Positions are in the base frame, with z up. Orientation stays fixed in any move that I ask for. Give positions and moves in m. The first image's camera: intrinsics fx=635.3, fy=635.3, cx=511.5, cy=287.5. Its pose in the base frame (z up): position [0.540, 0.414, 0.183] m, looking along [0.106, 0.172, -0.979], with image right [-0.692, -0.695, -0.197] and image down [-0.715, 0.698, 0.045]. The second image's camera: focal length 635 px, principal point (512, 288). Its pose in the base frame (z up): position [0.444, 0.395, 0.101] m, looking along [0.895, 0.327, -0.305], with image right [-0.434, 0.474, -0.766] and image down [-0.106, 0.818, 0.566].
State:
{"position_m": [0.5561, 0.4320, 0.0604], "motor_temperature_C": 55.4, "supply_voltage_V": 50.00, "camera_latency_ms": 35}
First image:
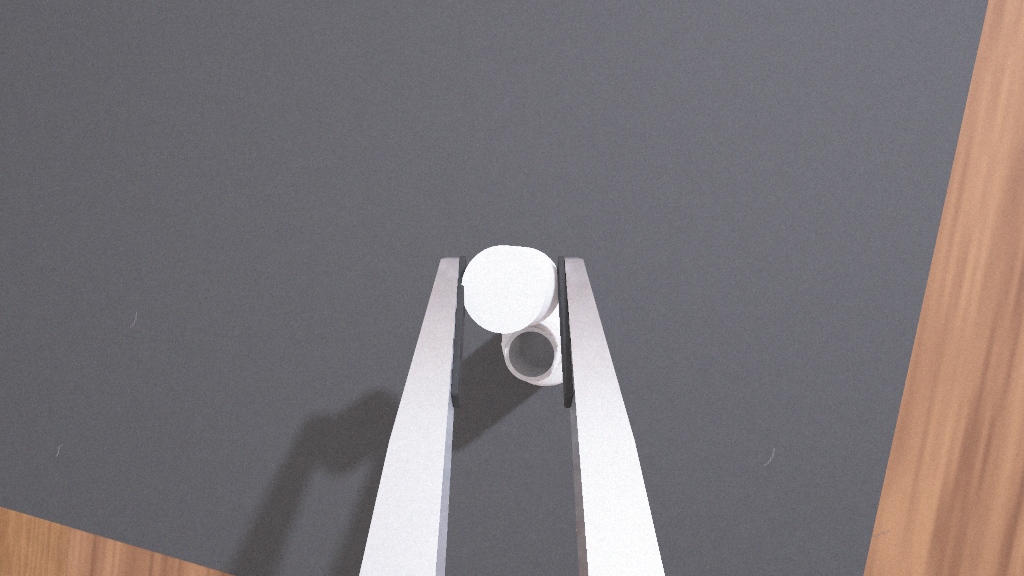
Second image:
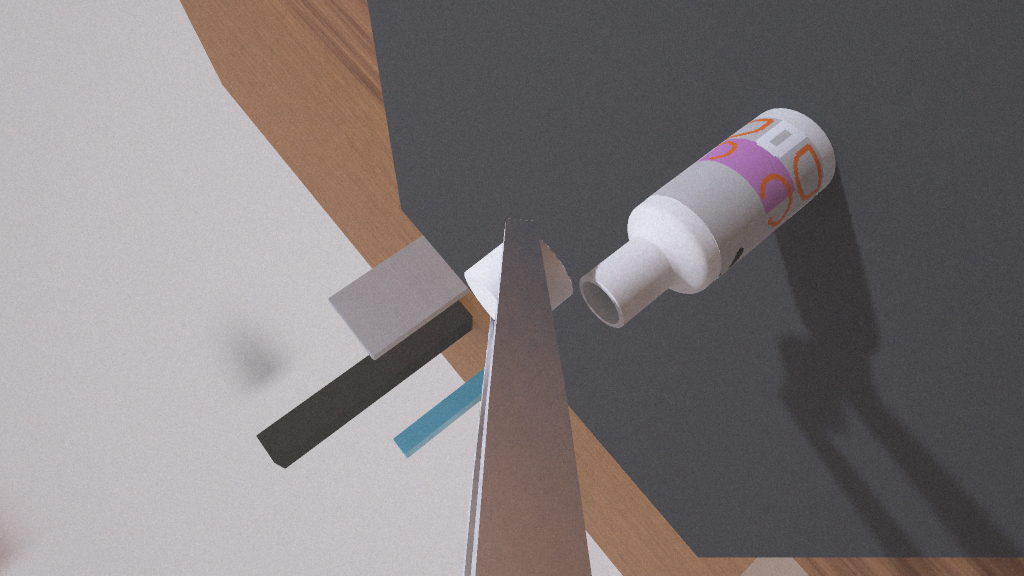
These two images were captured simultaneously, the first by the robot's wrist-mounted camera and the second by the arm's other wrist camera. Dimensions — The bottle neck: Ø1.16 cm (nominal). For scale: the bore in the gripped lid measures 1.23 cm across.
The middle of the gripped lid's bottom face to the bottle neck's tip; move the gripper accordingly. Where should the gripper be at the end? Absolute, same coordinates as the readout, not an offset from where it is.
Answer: [0.5452, 0.4407, 0.0595]
